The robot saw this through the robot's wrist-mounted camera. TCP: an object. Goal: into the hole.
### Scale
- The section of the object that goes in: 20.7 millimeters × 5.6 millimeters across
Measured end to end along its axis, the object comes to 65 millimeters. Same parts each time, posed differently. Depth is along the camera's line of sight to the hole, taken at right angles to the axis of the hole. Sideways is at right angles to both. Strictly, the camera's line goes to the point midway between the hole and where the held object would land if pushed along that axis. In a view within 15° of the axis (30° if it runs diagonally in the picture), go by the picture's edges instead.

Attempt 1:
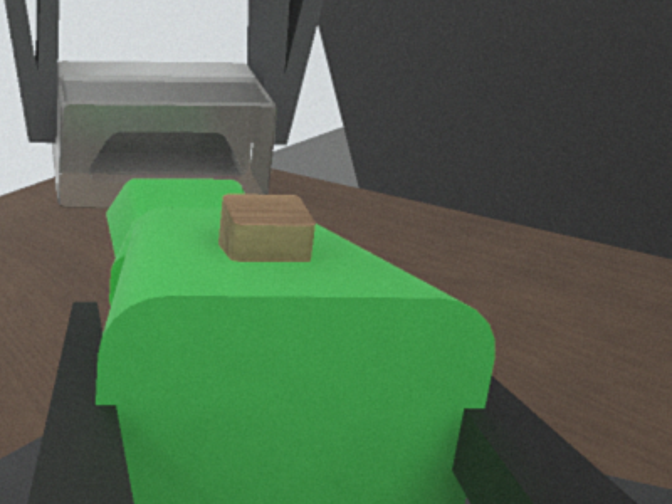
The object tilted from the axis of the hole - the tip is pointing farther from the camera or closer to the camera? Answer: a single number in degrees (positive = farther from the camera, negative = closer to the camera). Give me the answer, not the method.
0

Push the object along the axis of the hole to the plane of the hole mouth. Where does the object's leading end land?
(166, 157)

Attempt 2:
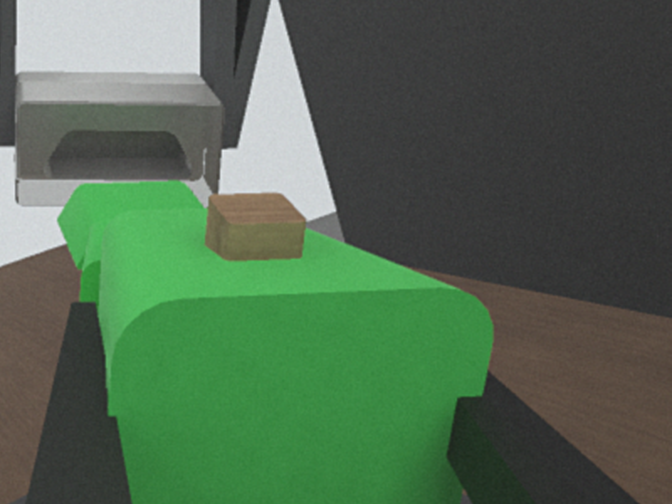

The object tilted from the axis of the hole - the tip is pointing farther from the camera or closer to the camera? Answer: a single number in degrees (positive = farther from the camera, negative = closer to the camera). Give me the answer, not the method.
-6

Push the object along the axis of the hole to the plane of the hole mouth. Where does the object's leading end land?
(114, 155)

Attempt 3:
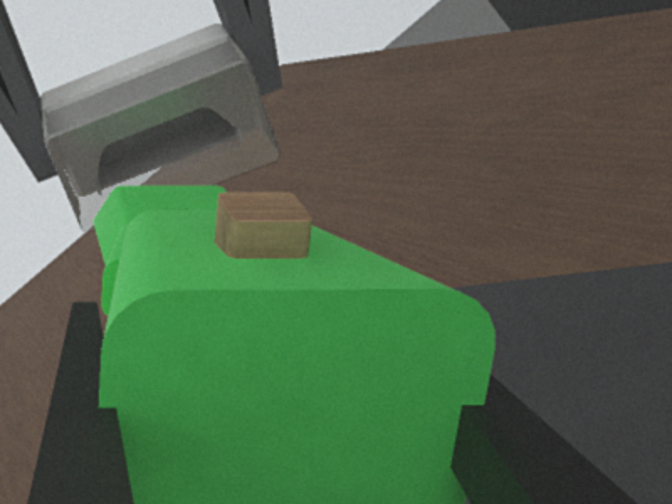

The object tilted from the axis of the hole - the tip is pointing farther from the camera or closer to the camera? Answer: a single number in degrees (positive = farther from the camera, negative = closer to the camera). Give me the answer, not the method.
+1

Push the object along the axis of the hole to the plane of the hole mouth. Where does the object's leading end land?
(153, 164)

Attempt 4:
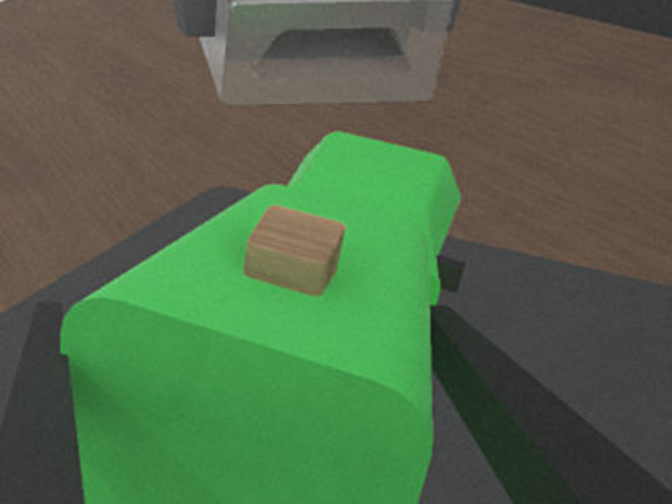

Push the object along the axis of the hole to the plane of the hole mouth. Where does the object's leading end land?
(340, 75)

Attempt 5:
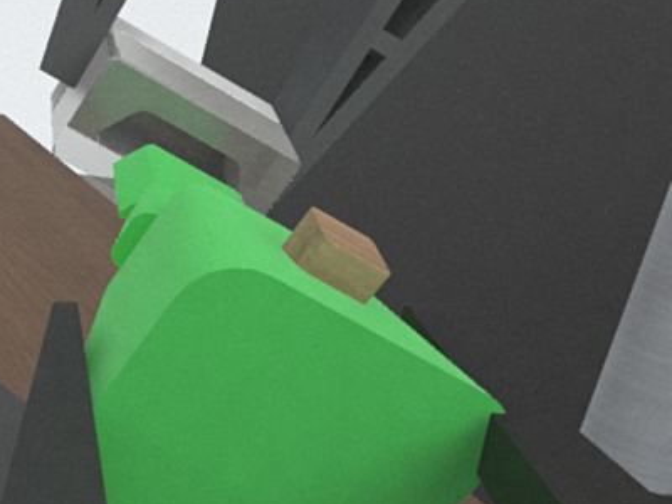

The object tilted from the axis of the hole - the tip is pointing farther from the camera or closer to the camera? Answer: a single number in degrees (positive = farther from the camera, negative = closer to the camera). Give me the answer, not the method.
0

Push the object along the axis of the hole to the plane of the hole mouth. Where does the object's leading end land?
(179, 164)

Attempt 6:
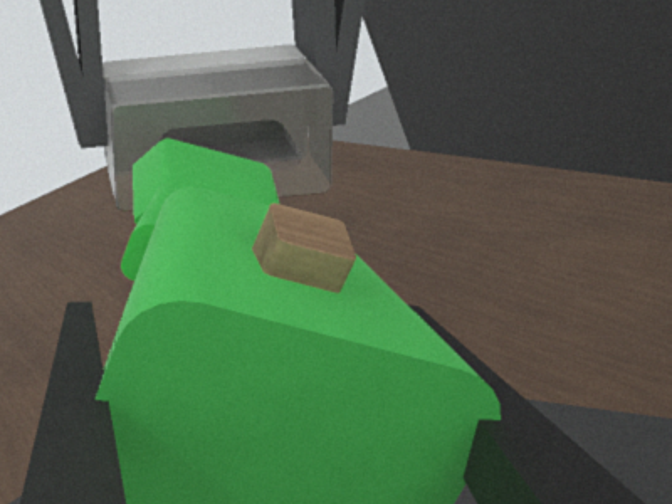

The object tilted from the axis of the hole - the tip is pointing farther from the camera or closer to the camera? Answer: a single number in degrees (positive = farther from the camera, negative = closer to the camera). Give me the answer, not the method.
-3

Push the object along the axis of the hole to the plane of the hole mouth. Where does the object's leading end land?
(195, 137)

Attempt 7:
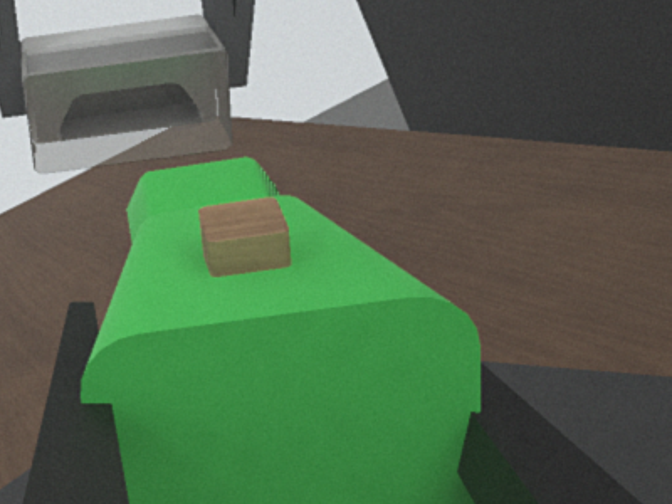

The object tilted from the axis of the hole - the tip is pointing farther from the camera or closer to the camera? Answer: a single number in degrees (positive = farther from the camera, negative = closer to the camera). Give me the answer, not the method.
-2

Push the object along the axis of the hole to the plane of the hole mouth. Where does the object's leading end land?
(172, 119)

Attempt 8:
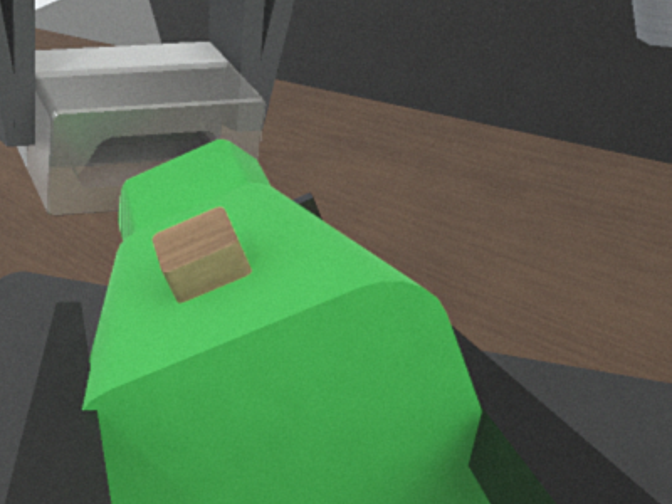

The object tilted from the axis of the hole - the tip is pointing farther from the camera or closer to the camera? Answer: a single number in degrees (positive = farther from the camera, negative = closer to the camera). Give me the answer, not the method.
+8

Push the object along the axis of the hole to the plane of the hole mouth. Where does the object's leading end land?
(155, 140)
